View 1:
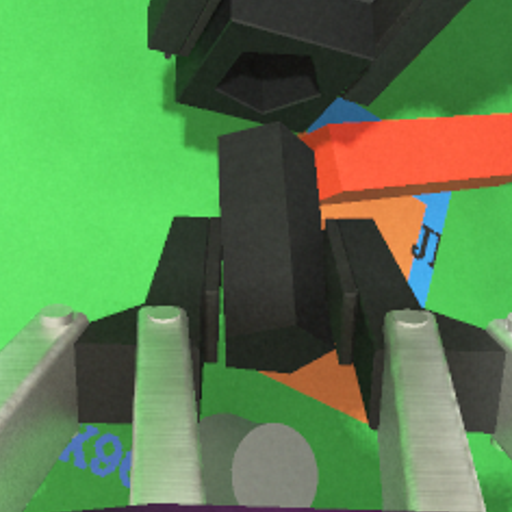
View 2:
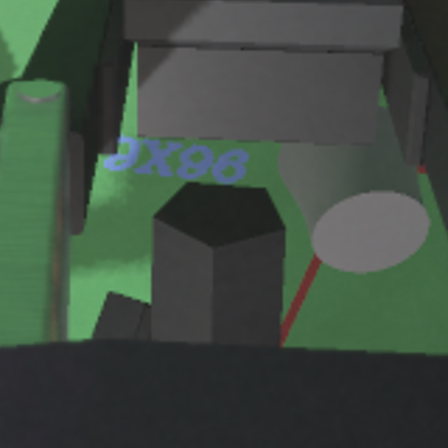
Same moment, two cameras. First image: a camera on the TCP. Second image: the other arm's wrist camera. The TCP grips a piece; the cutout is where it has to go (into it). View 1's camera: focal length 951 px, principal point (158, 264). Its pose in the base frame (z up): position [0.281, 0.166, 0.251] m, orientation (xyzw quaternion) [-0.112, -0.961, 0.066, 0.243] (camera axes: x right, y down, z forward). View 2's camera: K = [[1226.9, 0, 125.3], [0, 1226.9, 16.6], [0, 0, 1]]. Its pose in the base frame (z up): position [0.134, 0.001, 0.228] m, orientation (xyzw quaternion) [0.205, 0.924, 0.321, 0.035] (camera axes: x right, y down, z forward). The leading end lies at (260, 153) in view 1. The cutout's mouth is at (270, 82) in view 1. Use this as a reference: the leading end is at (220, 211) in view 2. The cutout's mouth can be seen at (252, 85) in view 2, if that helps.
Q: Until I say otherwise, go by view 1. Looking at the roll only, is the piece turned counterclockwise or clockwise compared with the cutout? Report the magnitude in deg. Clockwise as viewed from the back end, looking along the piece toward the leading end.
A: counterclockwise, 24°
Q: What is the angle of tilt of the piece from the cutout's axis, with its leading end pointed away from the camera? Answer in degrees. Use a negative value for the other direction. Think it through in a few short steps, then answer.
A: Leading end at (260, 153)
30 mm back along its center line: (270, 285)
If it were straight, that would be at (261, 292)
The difference has a component of 6.0 px towards the camera
At about 2.15 px/mm, that's 6.0 / 2.15 = 2.8 mm
Its back end leans asin(2.8 / 30) = 5° that way, so its leading end points away from the camera
Answer: 5
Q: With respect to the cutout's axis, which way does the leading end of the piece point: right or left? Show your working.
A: Leading end at (260, 153)
30 mm back along its center line: (270, 285)
If it were straight, that would be at (261, 292)
The difference has a component of 8.9 px right
At about 5.45 px/mm, that's 8.9 / 5.45 = 1.6 mm
Its back end leans asin(1.6 / 30) = 3° that way, so its leading end points left
Answer: left
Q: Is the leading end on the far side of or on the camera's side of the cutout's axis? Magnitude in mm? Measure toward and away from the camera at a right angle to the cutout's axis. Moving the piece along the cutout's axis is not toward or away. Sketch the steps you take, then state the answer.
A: View 1: leading end at (260, 153), cutout at (270, 82)
View 2: leading end at (220, 211), cutout at (252, 85)
Let g be the gap along the axis, d the offset away from view 1's camera, and s the offset to the right in view 1
s ≈ -2.0 mm
In view 1 it looks 13.9 mm out along the axis: 0.81 g + 0.58 d = 13.9
In view 2 it looks 19.4 mm out along the axis: 0.86 g - 0.46 d + 0.2 s = 19.4
Solving: g = 20.5 mm, d = -4.7 mm
Answer: camera's side, 4.7 mm
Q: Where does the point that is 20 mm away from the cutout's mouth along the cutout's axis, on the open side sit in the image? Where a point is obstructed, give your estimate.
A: (271, 163)
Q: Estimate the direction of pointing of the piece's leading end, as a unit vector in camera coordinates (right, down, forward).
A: [0.00, -0.86, 0.50]
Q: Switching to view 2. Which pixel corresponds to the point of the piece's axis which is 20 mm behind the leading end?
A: (217, 322)
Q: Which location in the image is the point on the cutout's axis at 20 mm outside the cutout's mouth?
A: (246, 197)
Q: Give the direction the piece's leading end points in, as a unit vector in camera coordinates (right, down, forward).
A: [0.00, -0.93, -0.36]
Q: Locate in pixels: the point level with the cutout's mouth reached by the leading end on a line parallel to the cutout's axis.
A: (225, 96)
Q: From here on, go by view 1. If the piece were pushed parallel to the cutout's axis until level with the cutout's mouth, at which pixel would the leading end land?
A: (260, 69)
